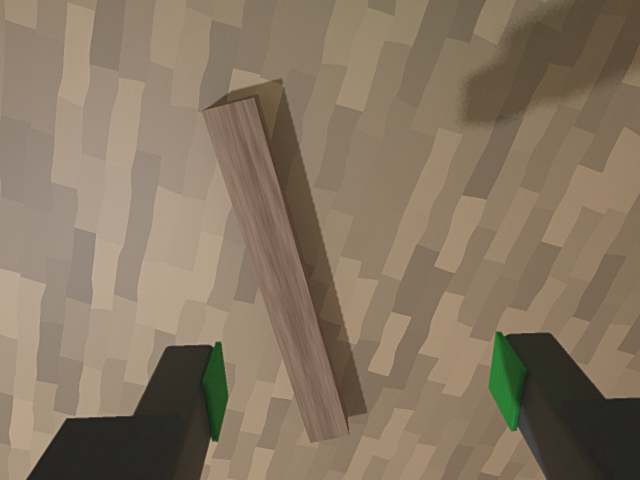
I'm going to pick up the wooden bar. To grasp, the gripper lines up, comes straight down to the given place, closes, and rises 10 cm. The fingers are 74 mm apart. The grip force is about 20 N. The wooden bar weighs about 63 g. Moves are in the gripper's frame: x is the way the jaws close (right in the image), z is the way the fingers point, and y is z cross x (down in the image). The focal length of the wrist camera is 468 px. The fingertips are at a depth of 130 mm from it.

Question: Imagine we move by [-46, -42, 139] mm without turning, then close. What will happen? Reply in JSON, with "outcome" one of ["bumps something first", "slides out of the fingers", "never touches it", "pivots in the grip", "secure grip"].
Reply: {"outcome": "secure grip"}

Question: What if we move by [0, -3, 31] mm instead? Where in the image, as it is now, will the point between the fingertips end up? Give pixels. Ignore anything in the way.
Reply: [349, 300]

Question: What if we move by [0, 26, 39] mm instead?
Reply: [348, 357]

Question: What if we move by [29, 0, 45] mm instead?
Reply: [424, 284]

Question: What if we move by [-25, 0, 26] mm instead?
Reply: [275, 318]
